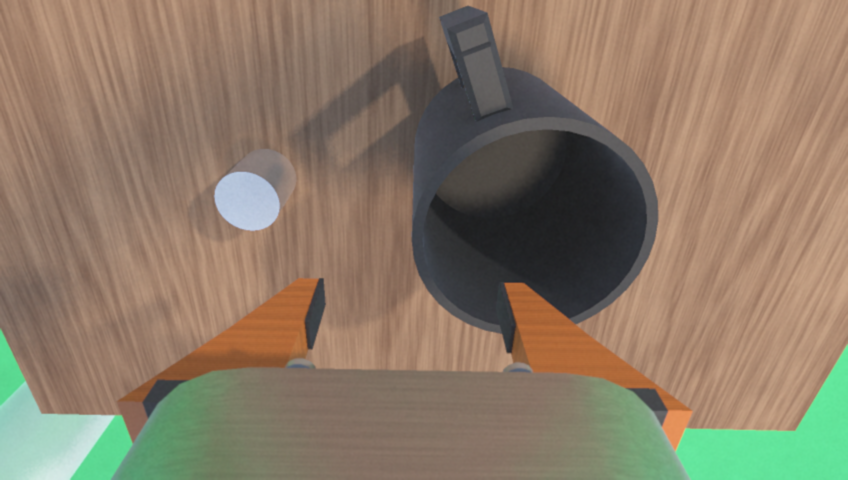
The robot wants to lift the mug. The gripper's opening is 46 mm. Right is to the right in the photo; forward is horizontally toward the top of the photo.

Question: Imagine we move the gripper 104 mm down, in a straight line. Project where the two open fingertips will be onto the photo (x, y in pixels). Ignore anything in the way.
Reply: (364, 162) and (464, 165)

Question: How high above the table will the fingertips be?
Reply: 17 mm

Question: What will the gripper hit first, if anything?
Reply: The mug

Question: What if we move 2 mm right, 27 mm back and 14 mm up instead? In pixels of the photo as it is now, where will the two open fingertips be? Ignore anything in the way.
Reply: (332, 403) and (503, 406)

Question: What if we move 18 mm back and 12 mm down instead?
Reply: (337, 317) and (487, 320)

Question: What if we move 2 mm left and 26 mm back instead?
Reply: (327, 364) and (484, 367)

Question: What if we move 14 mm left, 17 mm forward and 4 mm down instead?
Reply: (265, 226) and (444, 230)
